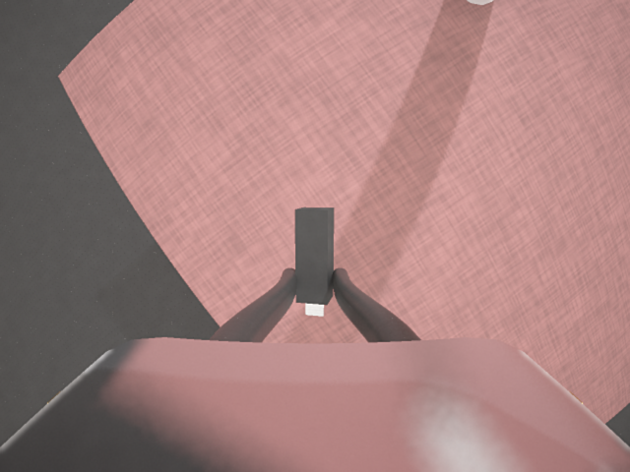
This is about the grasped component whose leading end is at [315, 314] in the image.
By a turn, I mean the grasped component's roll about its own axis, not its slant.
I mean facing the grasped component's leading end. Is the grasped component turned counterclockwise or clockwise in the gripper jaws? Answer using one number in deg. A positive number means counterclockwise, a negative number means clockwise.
14

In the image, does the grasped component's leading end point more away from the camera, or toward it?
away
